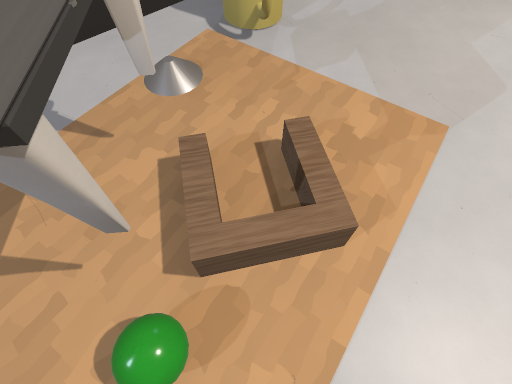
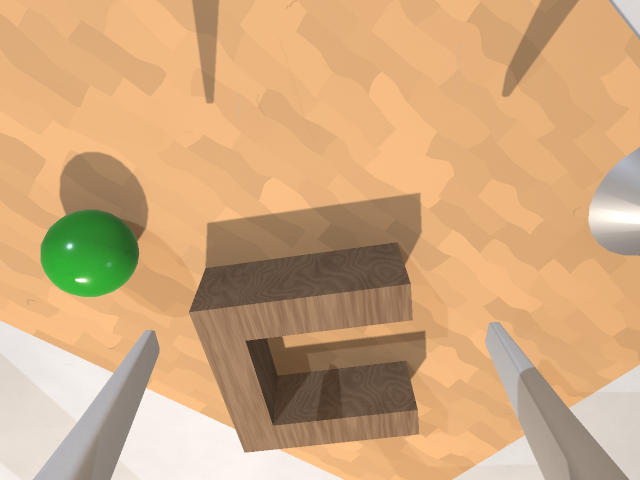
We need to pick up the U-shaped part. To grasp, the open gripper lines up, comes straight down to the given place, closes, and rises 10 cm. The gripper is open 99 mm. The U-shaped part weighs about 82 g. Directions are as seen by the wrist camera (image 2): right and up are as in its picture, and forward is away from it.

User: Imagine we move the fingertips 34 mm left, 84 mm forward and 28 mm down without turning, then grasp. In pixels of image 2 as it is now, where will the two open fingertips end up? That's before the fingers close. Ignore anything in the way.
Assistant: (152, 356) and (353, 352)

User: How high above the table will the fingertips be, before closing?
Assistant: 11 mm

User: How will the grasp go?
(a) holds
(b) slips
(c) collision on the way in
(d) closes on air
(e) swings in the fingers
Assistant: a

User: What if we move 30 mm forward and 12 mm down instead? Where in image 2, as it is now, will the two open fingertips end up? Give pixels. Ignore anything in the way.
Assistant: (187, 355) and (456, 349)

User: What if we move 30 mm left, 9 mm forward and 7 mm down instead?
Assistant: (74, 355) and (382, 348)

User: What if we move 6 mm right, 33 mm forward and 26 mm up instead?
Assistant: (207, 250) and (470, 243)

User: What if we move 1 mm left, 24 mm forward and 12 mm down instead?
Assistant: (180, 359) and (458, 353)
